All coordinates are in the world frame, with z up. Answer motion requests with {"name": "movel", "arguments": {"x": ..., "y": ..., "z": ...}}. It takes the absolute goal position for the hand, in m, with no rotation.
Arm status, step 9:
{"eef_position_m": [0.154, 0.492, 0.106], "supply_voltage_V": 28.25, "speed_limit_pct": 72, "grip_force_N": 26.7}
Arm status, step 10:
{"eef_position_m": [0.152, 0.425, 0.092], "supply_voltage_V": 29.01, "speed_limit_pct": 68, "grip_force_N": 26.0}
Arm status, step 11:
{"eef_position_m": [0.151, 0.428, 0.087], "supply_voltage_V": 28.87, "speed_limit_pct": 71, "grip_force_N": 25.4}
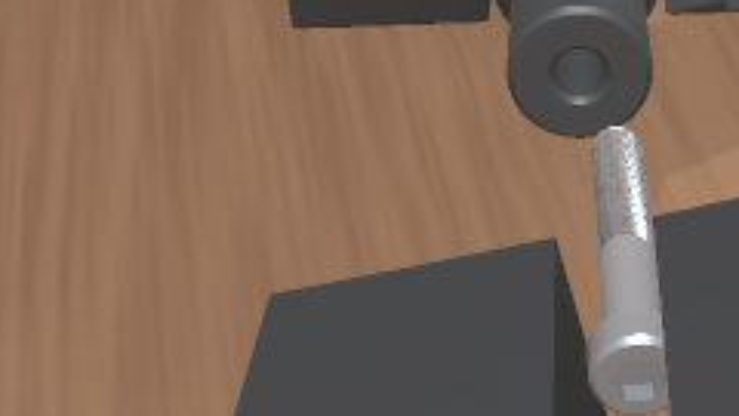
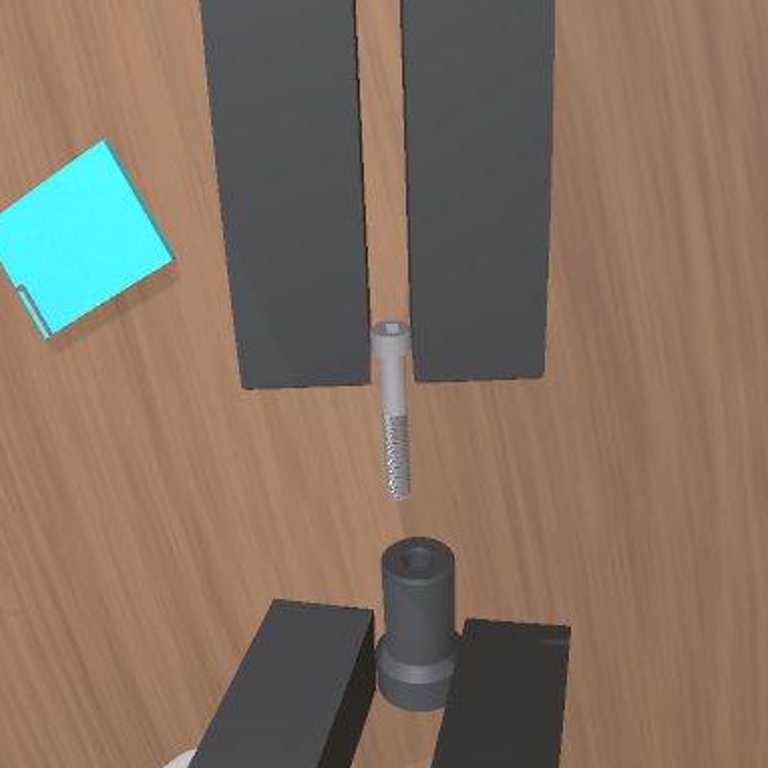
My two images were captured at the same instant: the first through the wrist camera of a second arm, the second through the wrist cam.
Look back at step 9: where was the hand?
[0.154, 0.492, 0.106]

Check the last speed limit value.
71%
